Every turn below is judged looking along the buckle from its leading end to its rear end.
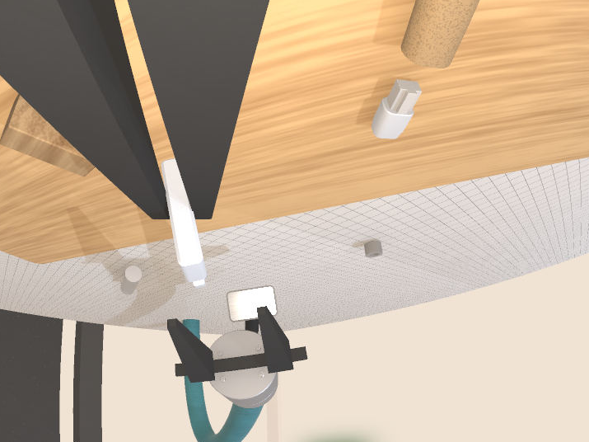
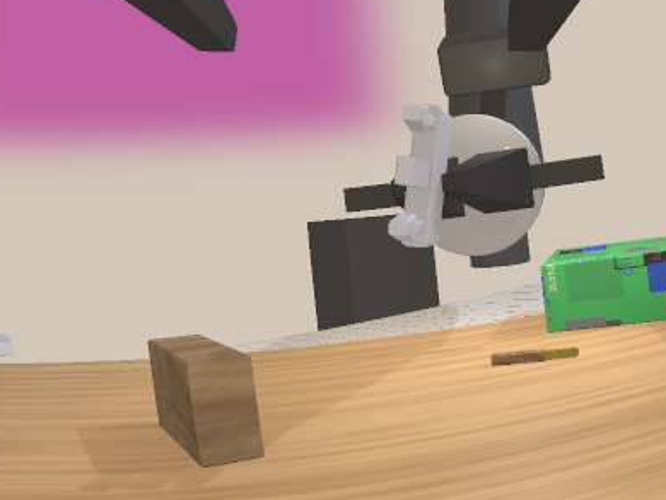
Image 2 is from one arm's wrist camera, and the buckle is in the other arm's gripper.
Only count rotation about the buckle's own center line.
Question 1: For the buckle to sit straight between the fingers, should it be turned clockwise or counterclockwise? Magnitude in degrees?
13° counterclockwise
